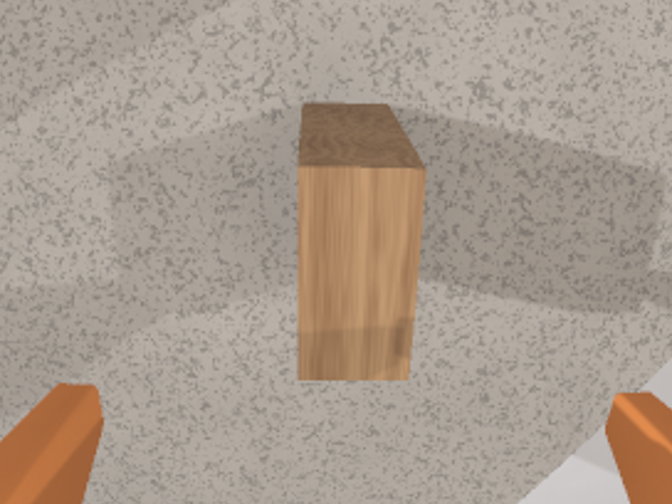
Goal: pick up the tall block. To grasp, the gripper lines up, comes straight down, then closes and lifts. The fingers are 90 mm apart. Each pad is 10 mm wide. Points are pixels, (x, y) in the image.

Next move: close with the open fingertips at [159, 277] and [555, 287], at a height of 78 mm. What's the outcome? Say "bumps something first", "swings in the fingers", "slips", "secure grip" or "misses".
misses
